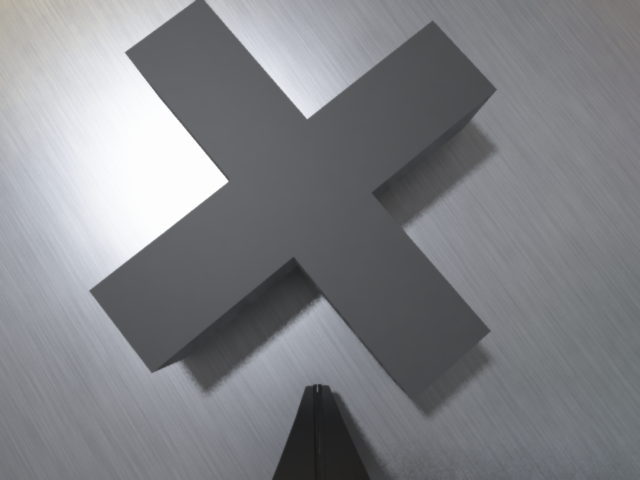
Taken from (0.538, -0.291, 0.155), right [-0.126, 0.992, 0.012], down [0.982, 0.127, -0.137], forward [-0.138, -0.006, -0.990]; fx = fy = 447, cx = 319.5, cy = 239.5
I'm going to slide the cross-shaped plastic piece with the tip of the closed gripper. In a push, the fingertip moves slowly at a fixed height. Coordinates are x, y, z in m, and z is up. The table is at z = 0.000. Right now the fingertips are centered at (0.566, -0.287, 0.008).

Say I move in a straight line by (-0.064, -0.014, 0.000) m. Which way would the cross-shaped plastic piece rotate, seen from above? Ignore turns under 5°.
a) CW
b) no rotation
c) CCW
b
